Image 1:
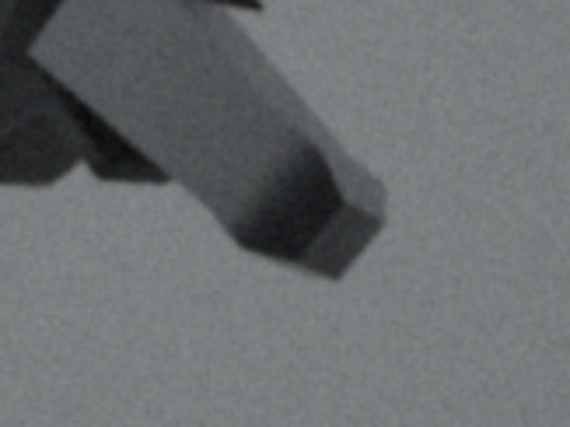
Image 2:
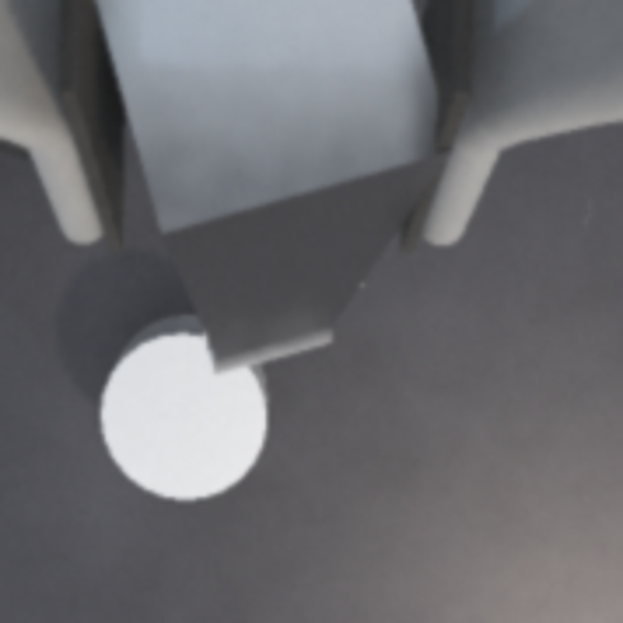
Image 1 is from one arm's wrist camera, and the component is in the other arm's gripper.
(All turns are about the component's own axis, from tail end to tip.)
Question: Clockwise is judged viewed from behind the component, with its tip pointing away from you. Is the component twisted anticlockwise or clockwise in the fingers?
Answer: anticlockwise
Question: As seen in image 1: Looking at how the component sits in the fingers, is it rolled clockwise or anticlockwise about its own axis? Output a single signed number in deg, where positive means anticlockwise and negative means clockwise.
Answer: -17
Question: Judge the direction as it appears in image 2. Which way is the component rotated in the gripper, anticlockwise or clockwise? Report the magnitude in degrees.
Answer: anticlockwise, 17°
